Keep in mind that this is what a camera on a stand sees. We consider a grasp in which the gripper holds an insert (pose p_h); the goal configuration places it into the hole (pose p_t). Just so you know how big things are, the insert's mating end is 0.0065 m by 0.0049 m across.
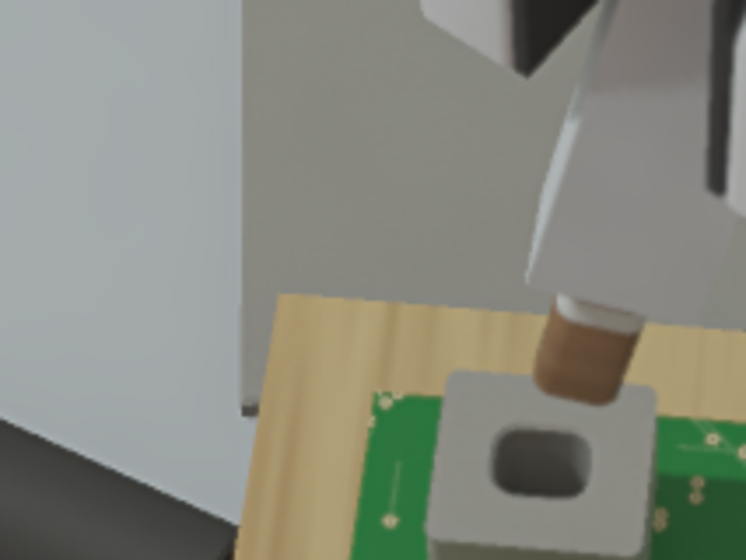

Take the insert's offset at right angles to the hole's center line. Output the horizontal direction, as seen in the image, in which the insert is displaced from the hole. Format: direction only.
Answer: right
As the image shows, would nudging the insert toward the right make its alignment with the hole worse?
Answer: Yes
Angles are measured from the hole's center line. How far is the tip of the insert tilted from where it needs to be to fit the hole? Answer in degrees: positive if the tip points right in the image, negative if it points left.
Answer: -13°
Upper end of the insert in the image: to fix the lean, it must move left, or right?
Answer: left
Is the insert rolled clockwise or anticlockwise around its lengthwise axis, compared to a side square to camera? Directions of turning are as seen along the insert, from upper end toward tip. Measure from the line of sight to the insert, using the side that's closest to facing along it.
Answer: Anticlockwise
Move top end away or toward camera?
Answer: toward
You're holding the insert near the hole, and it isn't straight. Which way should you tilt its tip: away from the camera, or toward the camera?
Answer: away
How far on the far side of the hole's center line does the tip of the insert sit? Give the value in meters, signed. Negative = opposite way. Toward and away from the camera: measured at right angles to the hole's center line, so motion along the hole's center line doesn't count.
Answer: -0.0003
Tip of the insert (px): [576, 376]
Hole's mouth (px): [542, 461]
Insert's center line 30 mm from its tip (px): [671, 109]
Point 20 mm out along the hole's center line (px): [537, 330]
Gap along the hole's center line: 0.0137 m
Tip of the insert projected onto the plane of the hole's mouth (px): [578, 464]
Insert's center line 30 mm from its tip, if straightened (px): [571, 154]
